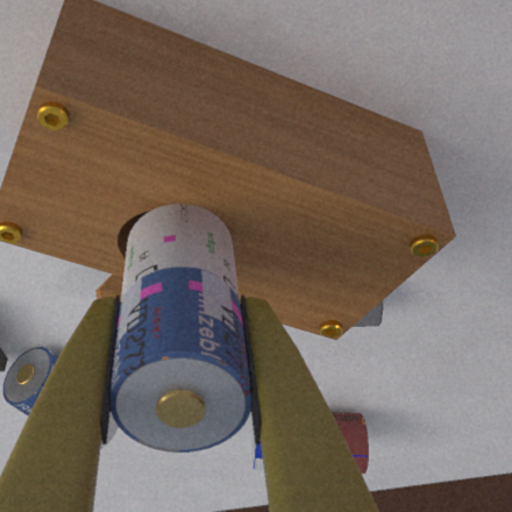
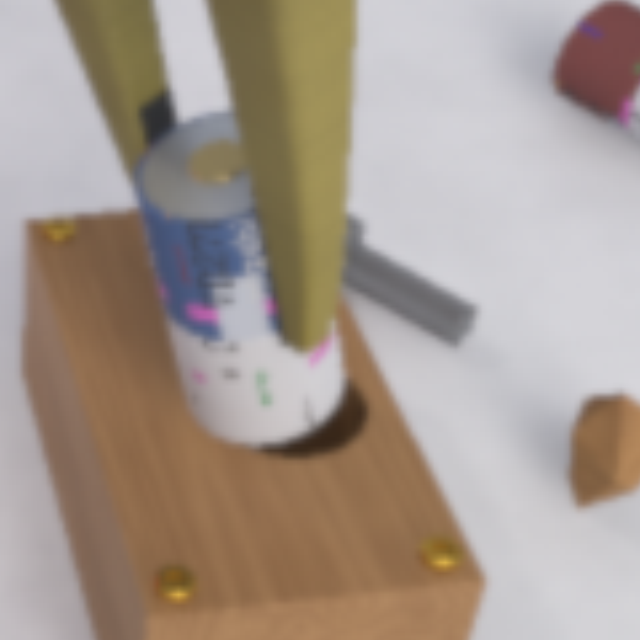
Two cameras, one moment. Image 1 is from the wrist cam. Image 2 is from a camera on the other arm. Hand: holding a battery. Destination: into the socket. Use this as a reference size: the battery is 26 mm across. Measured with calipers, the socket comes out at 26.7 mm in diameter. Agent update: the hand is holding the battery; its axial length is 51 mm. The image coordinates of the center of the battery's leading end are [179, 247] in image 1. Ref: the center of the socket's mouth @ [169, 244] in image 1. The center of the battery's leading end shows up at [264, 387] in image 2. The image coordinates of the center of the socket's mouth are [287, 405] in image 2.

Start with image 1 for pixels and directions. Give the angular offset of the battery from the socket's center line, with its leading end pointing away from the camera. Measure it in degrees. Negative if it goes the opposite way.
+15.7
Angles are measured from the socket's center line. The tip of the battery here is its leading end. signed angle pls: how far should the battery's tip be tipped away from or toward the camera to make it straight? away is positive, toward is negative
-15.7°
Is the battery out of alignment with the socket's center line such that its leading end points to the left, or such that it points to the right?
left
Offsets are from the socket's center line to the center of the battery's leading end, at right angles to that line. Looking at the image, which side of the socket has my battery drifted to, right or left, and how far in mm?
Right, 2.6 mm
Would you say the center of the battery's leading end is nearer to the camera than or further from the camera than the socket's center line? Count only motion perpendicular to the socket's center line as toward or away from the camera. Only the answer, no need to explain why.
nearer
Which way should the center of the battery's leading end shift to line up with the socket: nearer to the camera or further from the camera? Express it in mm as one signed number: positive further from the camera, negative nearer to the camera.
+3.2
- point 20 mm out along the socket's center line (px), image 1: [164, 310]
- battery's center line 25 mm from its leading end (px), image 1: [180, 314]
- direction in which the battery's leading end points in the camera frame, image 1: [0.00, -0.49, 0.87]
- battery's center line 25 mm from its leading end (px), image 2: [243, 283]
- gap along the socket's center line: 3.5 mm
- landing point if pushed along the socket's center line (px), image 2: [262, 402]
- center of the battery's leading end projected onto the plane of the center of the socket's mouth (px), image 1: [180, 237]
